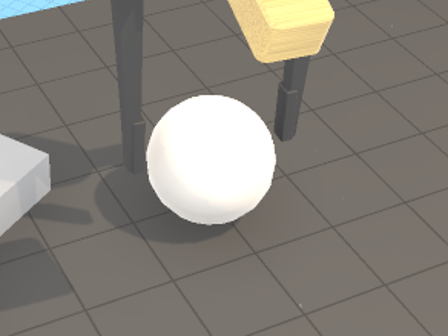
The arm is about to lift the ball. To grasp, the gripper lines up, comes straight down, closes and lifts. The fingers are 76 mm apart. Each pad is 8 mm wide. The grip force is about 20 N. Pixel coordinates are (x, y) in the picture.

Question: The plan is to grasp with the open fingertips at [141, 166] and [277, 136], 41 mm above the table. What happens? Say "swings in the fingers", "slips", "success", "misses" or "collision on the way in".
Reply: success
